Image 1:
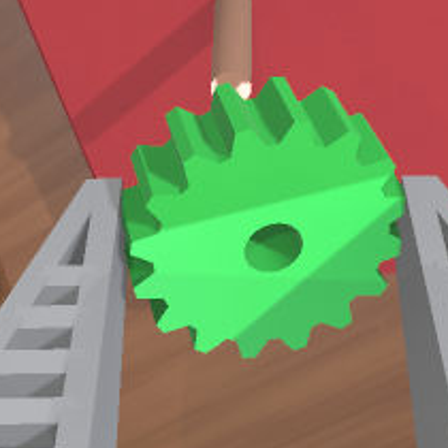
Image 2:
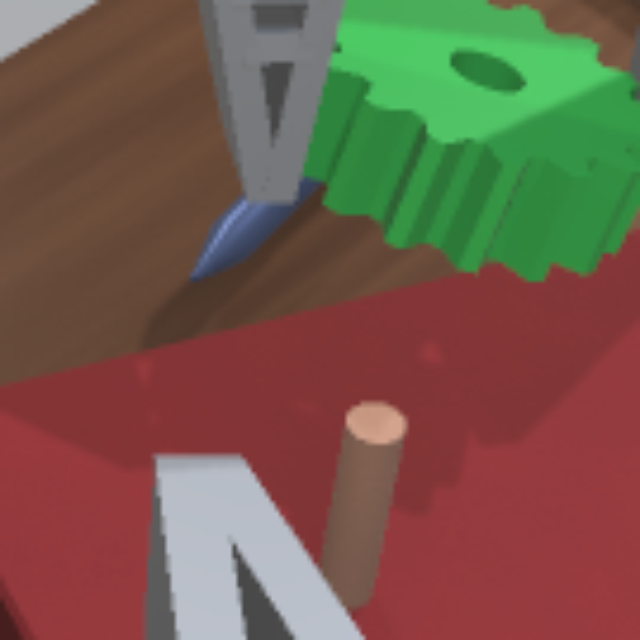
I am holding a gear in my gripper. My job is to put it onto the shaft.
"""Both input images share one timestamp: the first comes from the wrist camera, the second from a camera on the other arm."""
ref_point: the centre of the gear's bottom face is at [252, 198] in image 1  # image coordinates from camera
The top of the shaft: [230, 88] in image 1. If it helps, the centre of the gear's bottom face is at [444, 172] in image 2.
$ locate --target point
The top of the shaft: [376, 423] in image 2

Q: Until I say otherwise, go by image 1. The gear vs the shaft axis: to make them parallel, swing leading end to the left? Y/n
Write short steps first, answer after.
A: Leading end at [252, 198]
10 mm back along its center line: [272, 244]
If it were straight, that would be at [251, 253]
The difference has a component of 20.2 px to the right
At about 8.33 px/mm, that's 20.2 / 8.33 = 2.4 mm
Its back end leans asin(2.4 / 10) = 14° that way, so its leading end points to the left
=> no

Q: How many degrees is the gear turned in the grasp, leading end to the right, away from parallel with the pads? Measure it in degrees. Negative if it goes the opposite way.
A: -13

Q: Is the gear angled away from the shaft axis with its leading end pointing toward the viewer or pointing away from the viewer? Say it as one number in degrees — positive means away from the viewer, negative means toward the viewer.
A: 7

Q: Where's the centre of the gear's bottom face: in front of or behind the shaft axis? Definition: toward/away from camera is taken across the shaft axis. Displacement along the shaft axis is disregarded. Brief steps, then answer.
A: Image 1: leading end at [252, 198], shaft at [230, 88]
Image 2: leading end at [444, 172], shaft at [376, 423]
Let g be the gap along the axis, d the offset away from image 1's camera, and s the offset to the right in image 1
s ≈ 3.1 mm
In image 1 it looks 13.7 mm out along the axis: 0.59 g + 0.81 d - 0.01 s = 13.7
In image 2 it looks 23.6 mm out along the axis: 0.74 g - 0.63 d + 0.23 s = 23.6
Solving: g = 28.0 mm, d = -3.4 mm
=> in front

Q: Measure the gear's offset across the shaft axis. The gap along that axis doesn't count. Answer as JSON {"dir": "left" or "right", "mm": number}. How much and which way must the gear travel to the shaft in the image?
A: {"dir": "left", "mm": 3.1}

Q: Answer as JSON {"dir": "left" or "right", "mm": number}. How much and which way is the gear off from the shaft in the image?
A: {"dir": "right", "mm": 3.1}
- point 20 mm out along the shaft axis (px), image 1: [228, 177]
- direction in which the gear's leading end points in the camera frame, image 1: [-0.23, -0.58, 0.78]
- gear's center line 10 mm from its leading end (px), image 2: [484, 77]
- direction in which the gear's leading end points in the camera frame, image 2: [-0.25, 0.76, 0.60]
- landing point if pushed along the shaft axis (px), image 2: [399, 398]
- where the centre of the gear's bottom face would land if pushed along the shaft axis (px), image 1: [252, 70]

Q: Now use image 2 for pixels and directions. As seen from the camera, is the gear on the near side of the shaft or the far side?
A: far

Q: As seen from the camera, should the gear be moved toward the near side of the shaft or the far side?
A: near
